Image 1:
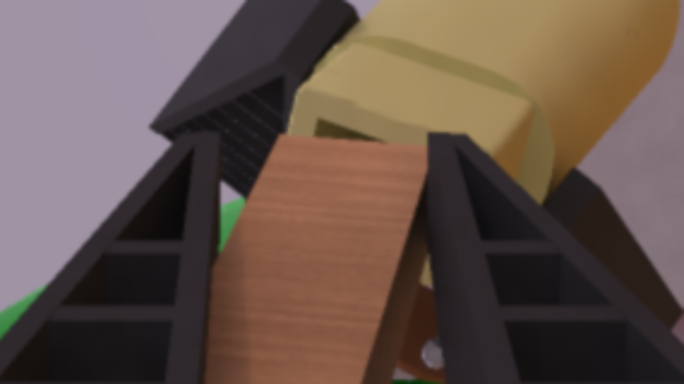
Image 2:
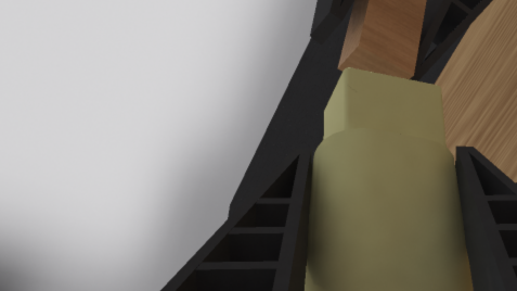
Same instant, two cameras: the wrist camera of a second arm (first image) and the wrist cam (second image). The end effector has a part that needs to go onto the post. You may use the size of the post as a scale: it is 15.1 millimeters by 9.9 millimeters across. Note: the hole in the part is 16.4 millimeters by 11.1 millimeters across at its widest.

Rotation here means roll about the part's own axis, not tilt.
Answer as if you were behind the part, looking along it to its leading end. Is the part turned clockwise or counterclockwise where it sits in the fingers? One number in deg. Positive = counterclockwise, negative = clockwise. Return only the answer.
-18
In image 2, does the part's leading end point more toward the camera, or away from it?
Away
